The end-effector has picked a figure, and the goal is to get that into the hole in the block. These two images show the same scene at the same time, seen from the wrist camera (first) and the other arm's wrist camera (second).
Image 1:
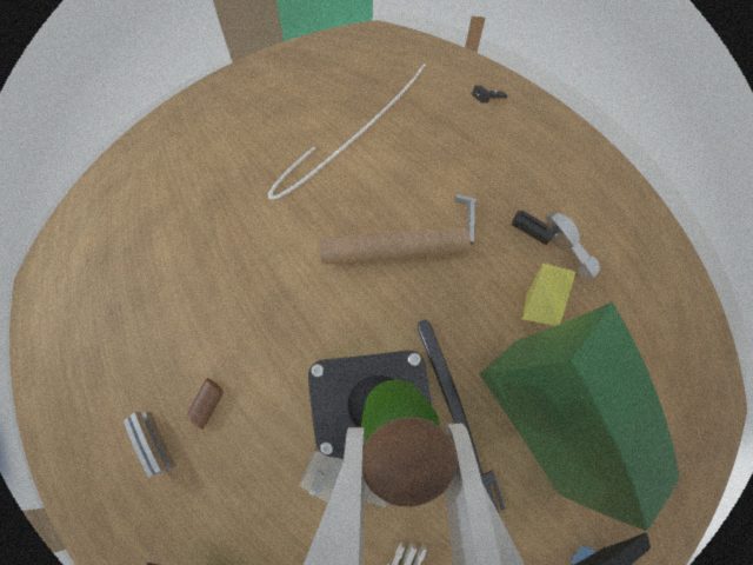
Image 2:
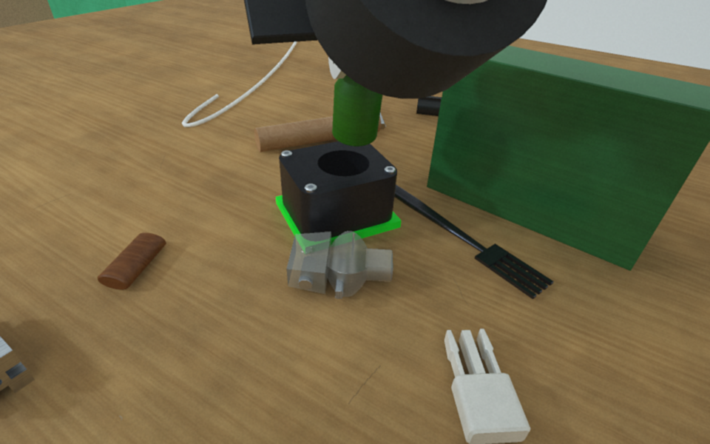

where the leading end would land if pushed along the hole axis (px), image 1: (392, 404)
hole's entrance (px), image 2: (343, 162)
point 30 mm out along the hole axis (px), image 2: (344, 114)
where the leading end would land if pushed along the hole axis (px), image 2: (353, 160)
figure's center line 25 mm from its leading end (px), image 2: (358, 93)
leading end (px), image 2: (354, 133)
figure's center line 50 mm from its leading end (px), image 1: (408, 461)
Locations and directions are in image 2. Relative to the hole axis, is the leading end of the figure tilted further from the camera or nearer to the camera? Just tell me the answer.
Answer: further
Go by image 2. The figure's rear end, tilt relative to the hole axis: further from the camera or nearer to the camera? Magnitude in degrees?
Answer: nearer, 9 degrees
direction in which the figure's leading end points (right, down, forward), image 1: [0.00, 0.20, 0.98]
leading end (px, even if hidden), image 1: (394, 408)
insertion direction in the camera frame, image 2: [-0.03, 0.80, 0.61]
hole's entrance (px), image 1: (378, 405)
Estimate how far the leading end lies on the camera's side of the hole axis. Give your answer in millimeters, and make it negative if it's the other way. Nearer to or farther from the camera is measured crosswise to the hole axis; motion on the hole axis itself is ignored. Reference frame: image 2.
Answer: -2.6
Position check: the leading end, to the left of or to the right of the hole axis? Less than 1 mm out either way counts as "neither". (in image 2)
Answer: right
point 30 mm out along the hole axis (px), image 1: (380, 413)
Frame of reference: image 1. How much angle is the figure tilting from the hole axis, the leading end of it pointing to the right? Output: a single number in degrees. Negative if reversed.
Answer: 1
